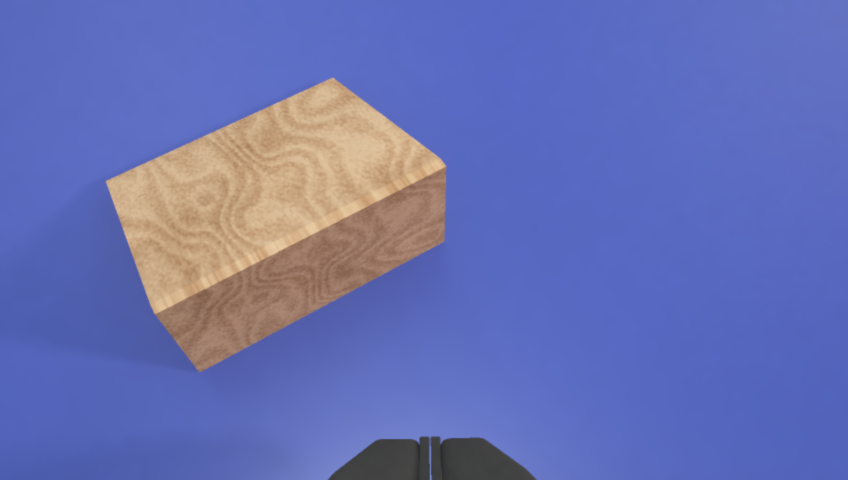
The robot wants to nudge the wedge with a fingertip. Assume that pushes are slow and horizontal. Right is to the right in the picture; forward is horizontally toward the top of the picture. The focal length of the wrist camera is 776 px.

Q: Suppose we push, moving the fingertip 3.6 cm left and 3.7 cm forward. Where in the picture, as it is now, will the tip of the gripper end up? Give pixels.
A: [225, 242]

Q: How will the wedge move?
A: It slides, and turns clockwise by about 25° (seen from above).

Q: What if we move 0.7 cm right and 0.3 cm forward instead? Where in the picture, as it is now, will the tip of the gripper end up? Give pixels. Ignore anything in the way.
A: [473, 429]

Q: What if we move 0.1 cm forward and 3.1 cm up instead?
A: [429, 375]
